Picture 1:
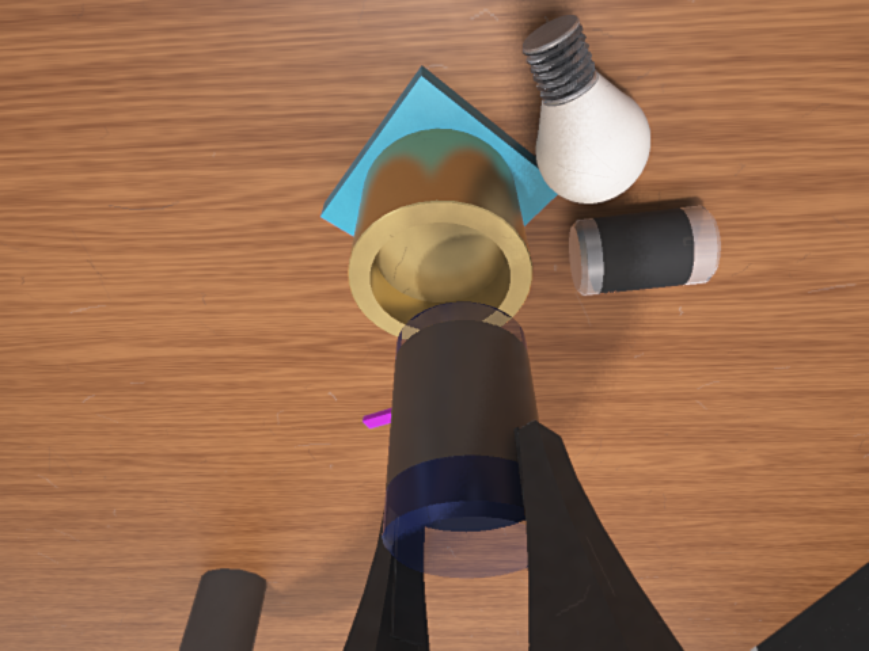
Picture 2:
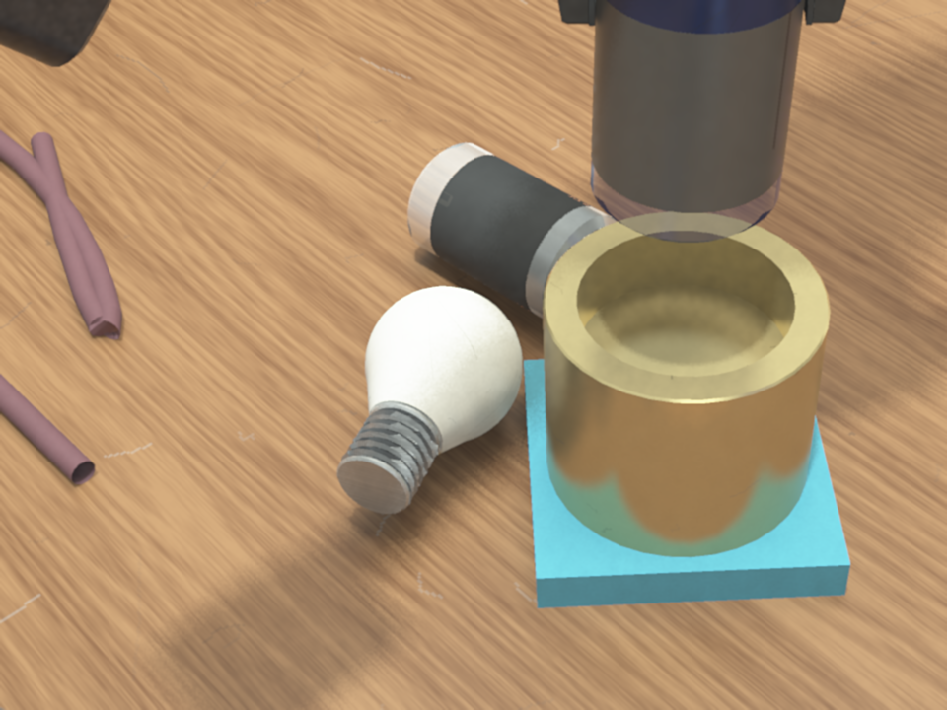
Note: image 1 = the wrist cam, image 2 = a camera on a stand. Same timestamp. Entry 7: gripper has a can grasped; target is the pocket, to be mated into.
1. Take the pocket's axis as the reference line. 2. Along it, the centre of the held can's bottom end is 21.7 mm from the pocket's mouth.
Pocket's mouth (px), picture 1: (440, 282)
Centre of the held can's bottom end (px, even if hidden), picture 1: (460, 343)
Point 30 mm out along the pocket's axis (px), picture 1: (441, 356)
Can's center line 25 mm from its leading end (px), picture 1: (464, 420)
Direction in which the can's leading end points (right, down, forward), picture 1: [0.00, -0.72, 0.70]
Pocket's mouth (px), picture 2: (685, 300)
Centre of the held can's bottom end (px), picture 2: (684, 190)
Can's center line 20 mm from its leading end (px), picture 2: (691, 100)
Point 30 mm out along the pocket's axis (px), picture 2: (692, 176)
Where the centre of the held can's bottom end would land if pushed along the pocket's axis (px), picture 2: (679, 277)
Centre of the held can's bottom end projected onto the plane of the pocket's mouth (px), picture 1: (458, 291)

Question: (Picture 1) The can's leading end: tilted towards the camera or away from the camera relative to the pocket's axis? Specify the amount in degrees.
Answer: 1° towards

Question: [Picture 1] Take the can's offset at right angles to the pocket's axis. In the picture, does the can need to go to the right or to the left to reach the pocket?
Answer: It needs to go to the left.

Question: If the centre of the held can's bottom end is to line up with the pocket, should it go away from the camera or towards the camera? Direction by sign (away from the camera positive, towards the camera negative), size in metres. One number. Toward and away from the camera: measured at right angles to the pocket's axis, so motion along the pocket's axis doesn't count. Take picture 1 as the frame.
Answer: -0.0040

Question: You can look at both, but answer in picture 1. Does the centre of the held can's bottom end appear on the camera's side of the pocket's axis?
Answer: No
